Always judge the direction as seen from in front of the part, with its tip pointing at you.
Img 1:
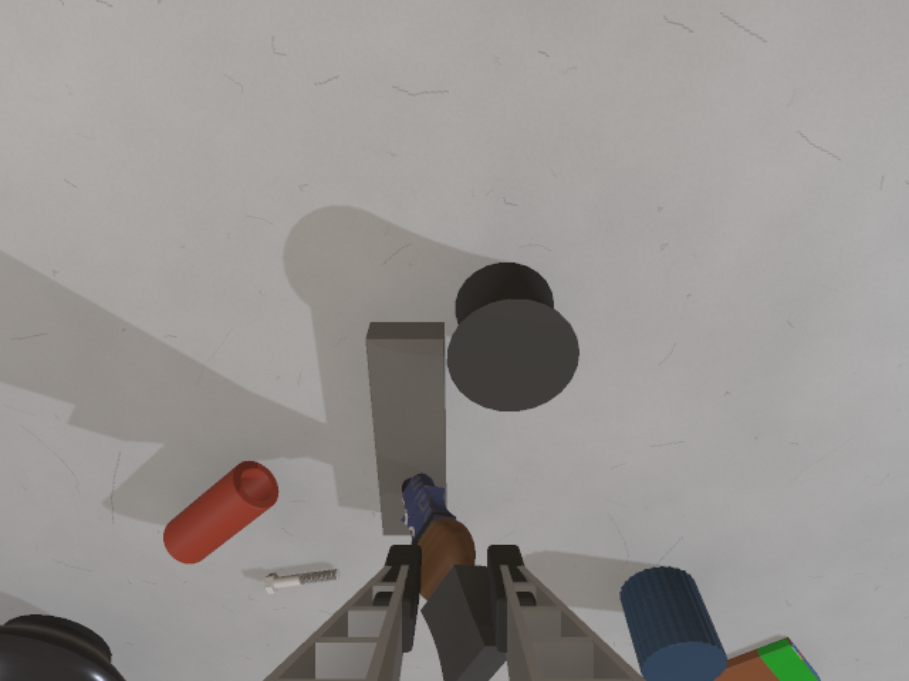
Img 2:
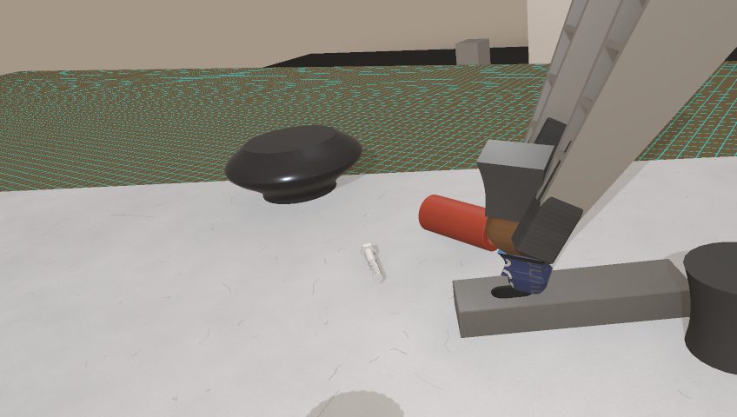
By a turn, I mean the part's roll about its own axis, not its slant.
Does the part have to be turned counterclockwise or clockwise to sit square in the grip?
clockwise
